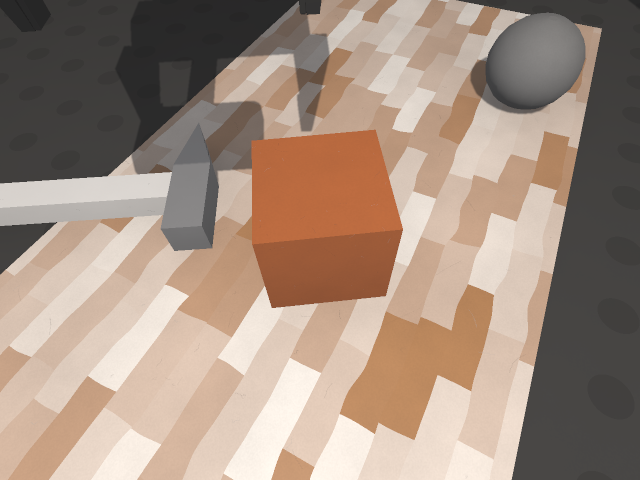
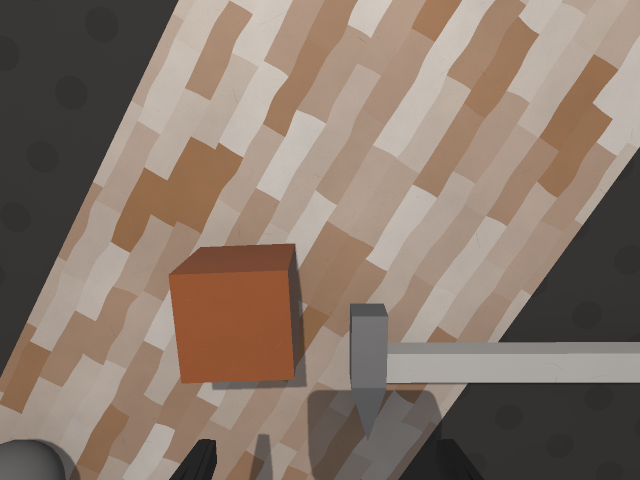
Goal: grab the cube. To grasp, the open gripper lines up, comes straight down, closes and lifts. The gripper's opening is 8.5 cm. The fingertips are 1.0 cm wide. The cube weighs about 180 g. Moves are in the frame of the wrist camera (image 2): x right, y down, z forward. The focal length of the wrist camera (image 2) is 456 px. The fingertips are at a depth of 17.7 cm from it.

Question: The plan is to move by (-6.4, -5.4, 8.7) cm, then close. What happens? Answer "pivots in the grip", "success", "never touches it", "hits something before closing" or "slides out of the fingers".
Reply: hits something before closing

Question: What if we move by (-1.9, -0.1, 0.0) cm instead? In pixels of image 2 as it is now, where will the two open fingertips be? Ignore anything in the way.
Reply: (167, 448) and (386, 448)

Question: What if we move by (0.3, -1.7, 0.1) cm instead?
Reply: (224, 407) and (442, 406)
